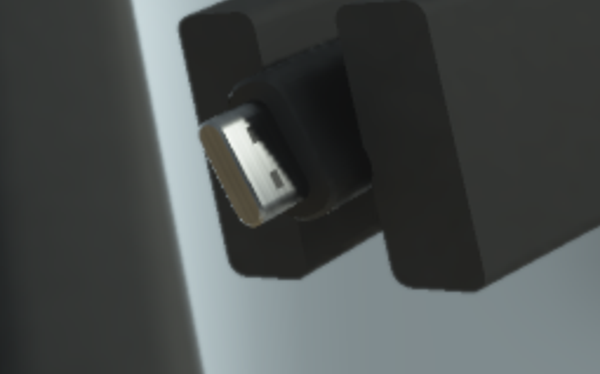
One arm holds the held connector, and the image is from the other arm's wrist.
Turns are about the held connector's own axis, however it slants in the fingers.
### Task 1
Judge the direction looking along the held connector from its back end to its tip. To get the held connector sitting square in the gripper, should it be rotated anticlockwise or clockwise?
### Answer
Anticlockwise
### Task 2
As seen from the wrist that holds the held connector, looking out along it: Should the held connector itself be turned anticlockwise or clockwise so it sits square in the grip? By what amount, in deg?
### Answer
Anticlockwise, 19.3 deg
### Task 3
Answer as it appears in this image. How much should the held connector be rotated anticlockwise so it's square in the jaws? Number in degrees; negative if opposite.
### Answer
-19.3
